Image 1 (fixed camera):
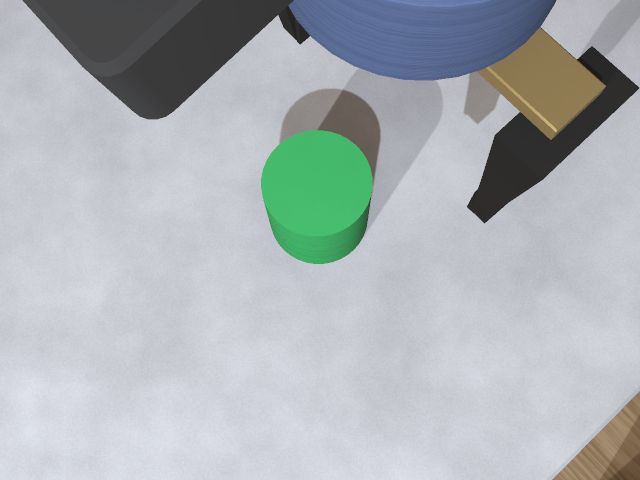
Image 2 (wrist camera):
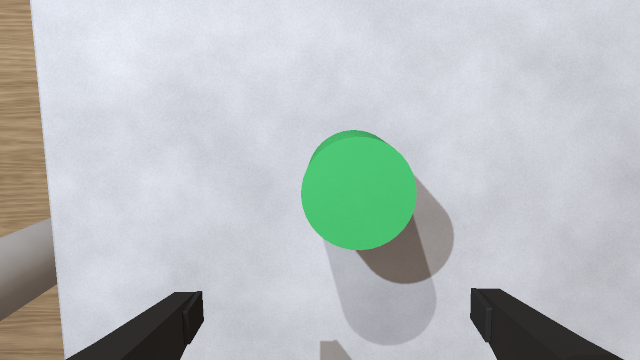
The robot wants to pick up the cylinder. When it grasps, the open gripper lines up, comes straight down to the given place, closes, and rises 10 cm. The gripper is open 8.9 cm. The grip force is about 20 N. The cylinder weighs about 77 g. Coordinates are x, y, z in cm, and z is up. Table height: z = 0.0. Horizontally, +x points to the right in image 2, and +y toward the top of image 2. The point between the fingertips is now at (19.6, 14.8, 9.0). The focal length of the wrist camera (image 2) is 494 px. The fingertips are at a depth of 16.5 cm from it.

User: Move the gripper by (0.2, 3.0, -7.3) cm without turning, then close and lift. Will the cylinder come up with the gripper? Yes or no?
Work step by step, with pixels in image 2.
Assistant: Open fingertips: (246, 183) and (435, 180)
Their height above the table: 1.7 cm
Way in: clear.
The fingers overlap it by 3.4 cm from their tips.
Width at the pads: 4.6 cm
Once gripped, the pads press on it head-on.
Weight: about 77 g
Center of mass: (355, 184), 0.0 cm horizontally from the middle of where it's gripped
The pads can hold that.
Answer: Yes

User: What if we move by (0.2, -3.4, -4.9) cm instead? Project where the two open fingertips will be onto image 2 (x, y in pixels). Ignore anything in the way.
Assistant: (238, 333) and (439, 332)
